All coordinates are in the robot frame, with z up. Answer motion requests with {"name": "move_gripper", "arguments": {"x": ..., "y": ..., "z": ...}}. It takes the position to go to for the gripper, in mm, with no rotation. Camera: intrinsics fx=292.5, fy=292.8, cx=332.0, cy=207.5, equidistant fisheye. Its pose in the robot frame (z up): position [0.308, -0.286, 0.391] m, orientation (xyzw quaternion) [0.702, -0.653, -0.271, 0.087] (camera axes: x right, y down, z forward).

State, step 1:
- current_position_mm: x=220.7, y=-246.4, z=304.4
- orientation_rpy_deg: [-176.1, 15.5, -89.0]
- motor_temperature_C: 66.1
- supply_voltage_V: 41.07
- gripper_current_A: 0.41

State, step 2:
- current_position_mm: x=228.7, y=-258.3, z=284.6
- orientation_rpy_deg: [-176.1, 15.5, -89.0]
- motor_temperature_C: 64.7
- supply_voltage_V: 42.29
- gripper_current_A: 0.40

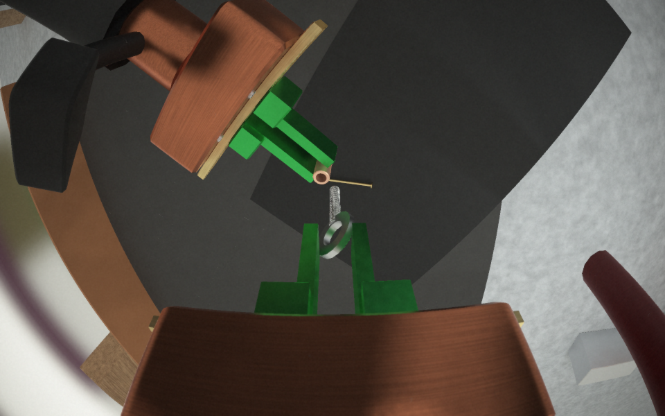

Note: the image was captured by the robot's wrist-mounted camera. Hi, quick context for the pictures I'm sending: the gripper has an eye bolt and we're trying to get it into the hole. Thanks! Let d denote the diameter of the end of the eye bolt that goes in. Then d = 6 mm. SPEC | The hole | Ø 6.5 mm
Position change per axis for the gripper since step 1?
x=8.0, y=-11.9, z=-19.8
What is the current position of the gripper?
x=228.7, y=-258.3, z=284.6
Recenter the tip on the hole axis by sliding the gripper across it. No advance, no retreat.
{"name": "move_gripper", "arguments": {"x": 234.9, "y": -250.5, "z": 287.3}}
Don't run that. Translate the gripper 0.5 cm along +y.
{"name": "move_gripper", "arguments": {"x": 228.7, "y": -253.3, "z": 284.6}}
